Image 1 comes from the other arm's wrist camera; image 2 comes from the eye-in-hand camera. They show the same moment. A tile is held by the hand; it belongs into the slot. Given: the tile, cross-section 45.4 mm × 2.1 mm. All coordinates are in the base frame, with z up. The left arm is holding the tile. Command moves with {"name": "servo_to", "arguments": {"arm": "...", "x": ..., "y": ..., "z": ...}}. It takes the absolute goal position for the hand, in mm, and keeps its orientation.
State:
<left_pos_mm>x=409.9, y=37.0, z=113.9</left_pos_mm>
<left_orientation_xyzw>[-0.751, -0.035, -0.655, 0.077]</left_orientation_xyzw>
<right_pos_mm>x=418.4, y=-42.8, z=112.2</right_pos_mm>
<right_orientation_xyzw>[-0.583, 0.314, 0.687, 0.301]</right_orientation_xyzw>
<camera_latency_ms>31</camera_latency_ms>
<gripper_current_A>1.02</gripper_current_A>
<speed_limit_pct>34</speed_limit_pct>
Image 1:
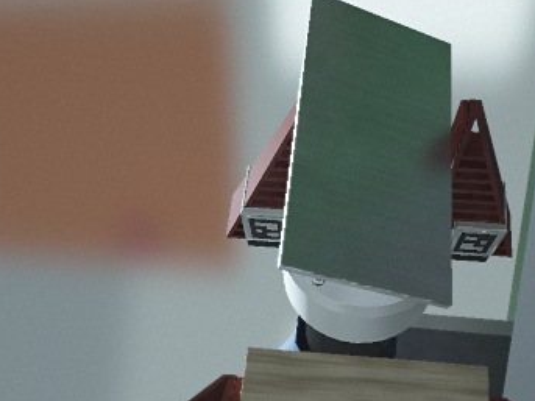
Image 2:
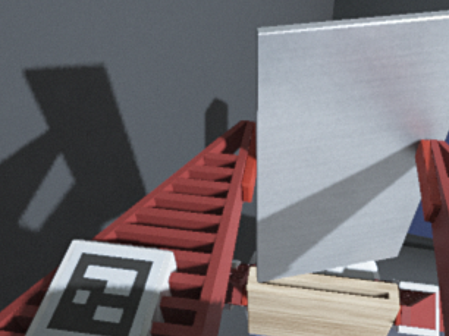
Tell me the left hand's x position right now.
409.9 mm
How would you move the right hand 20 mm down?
{"name": "servo_to", "arguments": {"arm": "right", "x": 418.4, "y": -42.8, "z": 92.2}}
